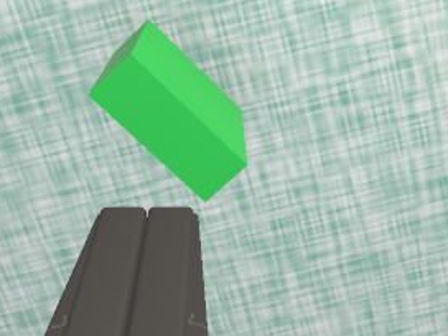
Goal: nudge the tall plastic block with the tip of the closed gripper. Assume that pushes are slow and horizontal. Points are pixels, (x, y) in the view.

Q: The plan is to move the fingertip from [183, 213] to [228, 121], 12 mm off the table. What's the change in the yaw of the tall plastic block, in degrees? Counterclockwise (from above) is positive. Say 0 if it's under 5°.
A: 33
